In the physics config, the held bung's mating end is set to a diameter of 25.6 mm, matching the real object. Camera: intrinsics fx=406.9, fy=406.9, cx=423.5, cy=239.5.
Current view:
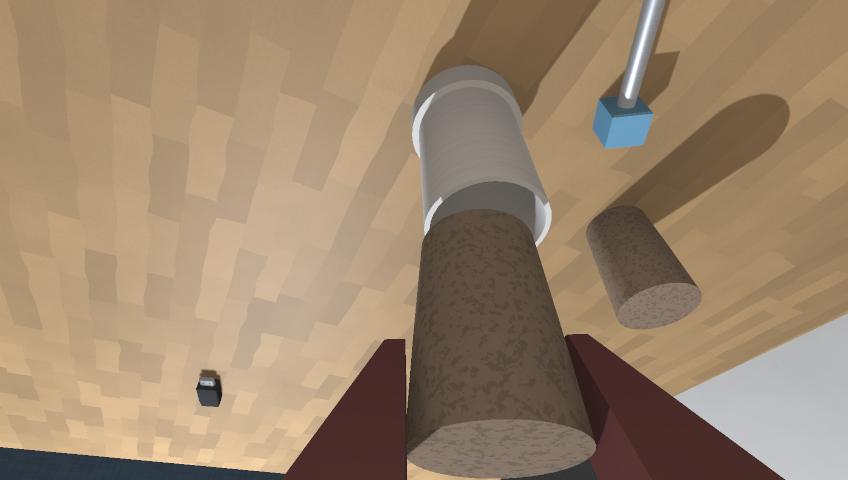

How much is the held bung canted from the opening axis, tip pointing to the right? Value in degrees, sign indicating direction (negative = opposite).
3
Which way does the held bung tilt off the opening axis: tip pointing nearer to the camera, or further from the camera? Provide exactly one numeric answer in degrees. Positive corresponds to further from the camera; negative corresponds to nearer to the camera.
0
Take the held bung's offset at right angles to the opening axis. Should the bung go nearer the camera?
No
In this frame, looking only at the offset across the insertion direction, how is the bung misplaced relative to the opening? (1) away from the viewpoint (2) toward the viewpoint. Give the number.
2
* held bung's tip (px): (477, 250)
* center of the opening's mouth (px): (487, 227)
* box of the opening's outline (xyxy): [430, 181, 545, 265]
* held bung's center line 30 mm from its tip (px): (491, 388)
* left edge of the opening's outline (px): (431, 238)
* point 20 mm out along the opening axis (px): (502, 298)
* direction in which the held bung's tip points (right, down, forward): [0.01, -0.73, 0.69]
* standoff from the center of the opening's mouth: 8 mm
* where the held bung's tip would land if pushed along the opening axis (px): (472, 222)
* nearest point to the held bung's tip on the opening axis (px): (493, 254)
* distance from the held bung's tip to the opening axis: 4 mm
